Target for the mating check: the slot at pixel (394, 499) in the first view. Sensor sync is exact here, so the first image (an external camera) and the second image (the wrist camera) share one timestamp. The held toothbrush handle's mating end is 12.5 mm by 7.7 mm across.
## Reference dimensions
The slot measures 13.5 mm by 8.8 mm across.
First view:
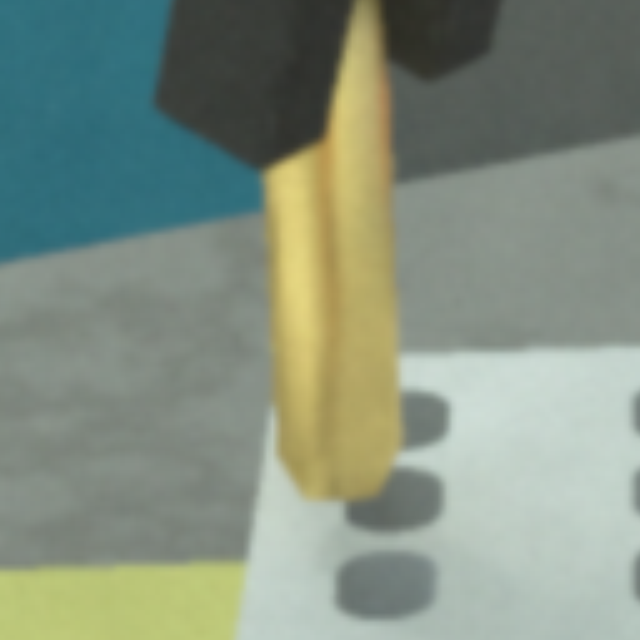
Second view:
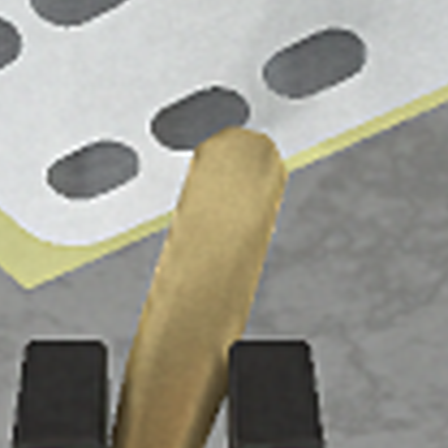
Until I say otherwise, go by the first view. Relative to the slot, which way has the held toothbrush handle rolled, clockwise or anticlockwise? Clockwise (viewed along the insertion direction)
Clockwise
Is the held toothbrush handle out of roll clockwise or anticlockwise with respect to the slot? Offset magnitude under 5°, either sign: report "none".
Clockwise
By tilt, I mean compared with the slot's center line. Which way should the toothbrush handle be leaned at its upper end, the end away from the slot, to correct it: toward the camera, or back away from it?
Toward the camera
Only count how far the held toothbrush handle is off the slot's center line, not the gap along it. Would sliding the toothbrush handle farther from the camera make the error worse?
No
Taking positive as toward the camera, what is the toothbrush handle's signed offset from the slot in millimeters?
+4 mm
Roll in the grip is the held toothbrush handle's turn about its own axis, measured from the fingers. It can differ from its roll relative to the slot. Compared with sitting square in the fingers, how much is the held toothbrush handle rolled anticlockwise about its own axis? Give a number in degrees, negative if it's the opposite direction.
-3.5
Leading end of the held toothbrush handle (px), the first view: (341, 496)
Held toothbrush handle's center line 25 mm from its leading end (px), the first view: (329, 207)
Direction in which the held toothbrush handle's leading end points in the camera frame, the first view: [0.03, 0.97, 0.26]
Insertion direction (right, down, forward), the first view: [0.04, 0.84, 0.54]
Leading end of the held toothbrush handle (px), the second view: (247, 140)
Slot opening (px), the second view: (199, 119)
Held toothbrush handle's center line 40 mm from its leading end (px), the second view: (165, 413)
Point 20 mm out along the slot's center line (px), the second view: (201, 237)
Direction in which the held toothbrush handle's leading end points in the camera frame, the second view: [0.26, -0.86, 0.43]
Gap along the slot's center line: 3 mm
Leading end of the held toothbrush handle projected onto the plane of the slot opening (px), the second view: (247, 126)
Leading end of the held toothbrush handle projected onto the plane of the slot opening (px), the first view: (343, 523)
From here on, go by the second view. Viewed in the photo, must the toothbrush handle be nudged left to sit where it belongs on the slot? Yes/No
Yes
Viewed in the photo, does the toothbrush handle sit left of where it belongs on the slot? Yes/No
No
